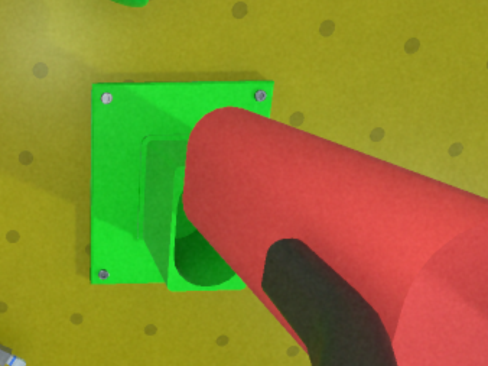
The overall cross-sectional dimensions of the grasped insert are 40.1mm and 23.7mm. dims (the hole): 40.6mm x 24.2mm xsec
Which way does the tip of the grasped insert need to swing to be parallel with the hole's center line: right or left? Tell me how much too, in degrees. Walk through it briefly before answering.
Tip at (222, 171)
50 mm back along its center line: (315, 238)
If it were straight, that would be at (303, 229)
The difference has a component of 13.2 px right
At about 4.65 px/mm, that's 13.2 / 4.65 = 2.8 mm
Its rear end leans asin(2.8 / 50) = 3° that way, so its tip points left
So: right, 3 degrees
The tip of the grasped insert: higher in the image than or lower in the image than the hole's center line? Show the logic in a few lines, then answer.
Tip at (222, 171), hole at (212, 230)
Gap along the axis ≈ 1.8 mm
Pushed straight in, it lands at (220, 170)
Its miss has a component of 61.1 px toward the top of the picture
Scale that way ≈ 3.0 px/mm
Offset = 61.1 / 3.0 = 20.4 mm
So: higher
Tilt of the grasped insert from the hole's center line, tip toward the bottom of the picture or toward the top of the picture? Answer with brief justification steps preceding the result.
Tip at (222, 171)
50 mm back along its center line: (315, 238)
If it were straight, that would be at (303, 229)
The difference has a component of 9.2 px toward the bottom of the picture
At about 4.46 px/mm, that's 9.2 / 4.46 = 2.1 mm
Its rear end leans asin(2.1 / 50) = 2° that way, so its tip points toward the top of the picture
So: up
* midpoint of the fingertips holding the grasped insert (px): (364, 260)
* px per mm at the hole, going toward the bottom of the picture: 2.9
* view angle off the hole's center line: 28 degrees
